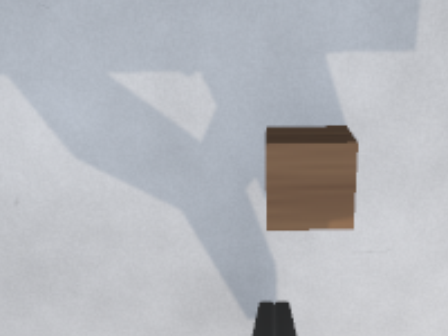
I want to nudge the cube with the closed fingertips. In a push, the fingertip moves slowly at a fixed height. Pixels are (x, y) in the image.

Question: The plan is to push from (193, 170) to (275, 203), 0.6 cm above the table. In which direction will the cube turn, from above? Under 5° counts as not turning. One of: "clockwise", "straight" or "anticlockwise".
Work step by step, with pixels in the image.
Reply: In the image, it goes mostly right.
The center of mass is at (308, 176). Projected to the push's height, it's at (307, 172).
The push's line passes below the center of mass.
Pushing right, below the center of mass, turns it counterclockwise.
Answer: anticlockwise
